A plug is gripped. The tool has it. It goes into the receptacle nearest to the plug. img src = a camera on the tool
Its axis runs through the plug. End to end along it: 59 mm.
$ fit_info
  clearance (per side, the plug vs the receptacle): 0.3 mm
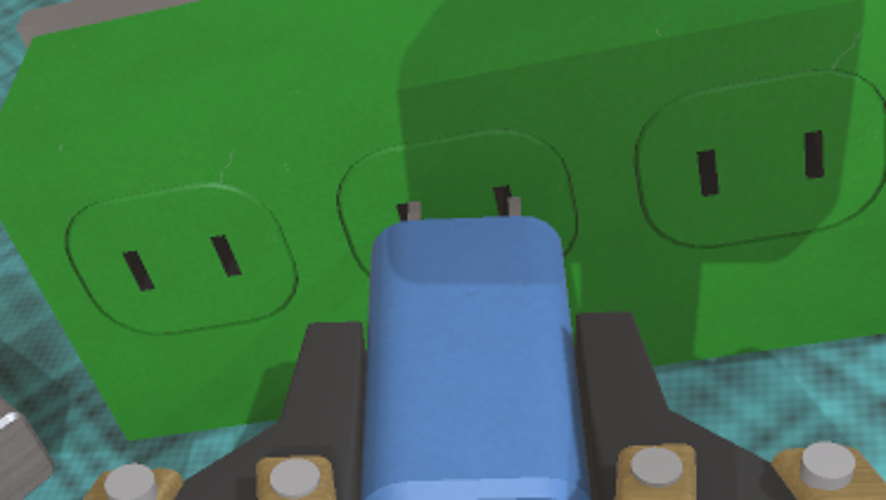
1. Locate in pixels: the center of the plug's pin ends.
(464, 218)
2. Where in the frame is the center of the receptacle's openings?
(457, 216)
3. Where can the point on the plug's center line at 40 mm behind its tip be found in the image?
(472, 436)
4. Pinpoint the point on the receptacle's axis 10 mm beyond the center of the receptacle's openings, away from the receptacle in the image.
(455, 266)
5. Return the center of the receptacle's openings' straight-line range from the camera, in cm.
17.8 cm
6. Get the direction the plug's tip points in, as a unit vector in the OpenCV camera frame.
[0.01, -0.71, 0.70]
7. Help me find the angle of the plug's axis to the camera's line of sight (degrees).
36°
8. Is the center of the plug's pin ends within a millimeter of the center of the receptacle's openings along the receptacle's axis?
Yes
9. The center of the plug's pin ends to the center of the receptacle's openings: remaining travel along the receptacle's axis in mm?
0.5 mm
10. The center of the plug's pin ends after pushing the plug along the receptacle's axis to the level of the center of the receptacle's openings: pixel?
(464, 215)
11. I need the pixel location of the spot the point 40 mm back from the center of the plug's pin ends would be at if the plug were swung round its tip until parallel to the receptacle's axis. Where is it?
(456, 445)
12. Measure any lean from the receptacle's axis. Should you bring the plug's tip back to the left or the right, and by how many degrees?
The right, 2°
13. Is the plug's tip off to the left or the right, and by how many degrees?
The left, 2°
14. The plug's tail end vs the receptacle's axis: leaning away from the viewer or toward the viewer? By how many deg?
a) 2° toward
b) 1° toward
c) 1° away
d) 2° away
a
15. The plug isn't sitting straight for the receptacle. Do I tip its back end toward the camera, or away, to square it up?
Away
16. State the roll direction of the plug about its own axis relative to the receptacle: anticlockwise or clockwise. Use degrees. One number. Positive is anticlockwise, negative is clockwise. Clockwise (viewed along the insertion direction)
-11
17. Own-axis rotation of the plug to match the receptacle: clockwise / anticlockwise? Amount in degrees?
Anticlockwise, 11°
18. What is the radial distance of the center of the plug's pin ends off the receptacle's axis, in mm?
0.9 mm
